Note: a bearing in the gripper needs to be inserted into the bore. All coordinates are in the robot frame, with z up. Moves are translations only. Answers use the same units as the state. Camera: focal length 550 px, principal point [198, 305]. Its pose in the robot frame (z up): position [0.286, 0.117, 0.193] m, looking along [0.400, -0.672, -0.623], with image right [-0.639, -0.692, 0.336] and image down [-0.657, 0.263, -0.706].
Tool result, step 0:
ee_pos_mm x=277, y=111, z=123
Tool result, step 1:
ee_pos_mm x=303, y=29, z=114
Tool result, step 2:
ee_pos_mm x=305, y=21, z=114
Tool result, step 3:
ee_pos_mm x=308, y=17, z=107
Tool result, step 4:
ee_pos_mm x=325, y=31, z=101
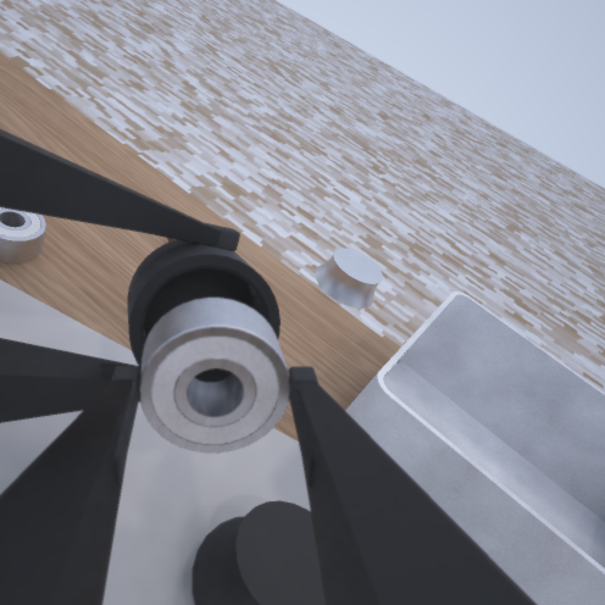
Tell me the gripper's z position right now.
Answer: 101
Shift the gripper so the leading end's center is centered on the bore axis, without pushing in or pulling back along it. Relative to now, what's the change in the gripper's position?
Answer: x=0, y=-1, z=2
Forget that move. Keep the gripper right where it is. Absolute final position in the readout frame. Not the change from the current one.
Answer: x=325, y=31, z=101
